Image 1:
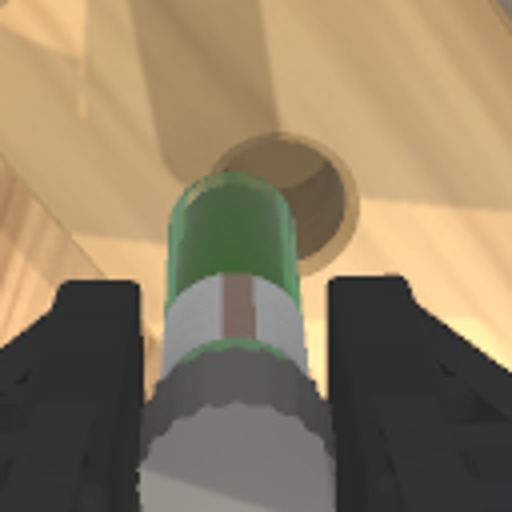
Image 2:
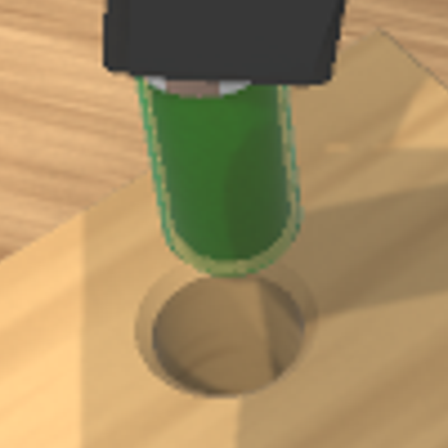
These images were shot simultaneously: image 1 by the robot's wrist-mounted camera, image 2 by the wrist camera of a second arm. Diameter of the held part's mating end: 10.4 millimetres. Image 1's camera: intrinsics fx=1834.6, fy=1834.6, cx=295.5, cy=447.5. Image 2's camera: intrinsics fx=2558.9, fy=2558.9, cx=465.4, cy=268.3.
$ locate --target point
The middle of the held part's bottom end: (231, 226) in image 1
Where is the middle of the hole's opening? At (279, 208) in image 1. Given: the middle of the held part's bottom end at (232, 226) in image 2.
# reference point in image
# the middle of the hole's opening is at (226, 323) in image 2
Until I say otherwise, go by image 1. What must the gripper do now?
Move the held part 4.2 mm to the right and 1.3 mm away from the viewer. Then push it straight in.
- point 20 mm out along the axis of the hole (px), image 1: (287, 310)
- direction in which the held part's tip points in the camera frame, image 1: [-0.04, -0.51, 0.86]
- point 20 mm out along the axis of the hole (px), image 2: (200, 150)
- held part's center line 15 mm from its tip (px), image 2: (213, 92)
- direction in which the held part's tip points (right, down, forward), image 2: [0.02, 0.61, 0.79]
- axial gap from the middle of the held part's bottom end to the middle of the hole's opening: 6.3 mm
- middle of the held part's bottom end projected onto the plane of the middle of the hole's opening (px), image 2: (240, 278)
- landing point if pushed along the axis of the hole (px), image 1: (230, 196)
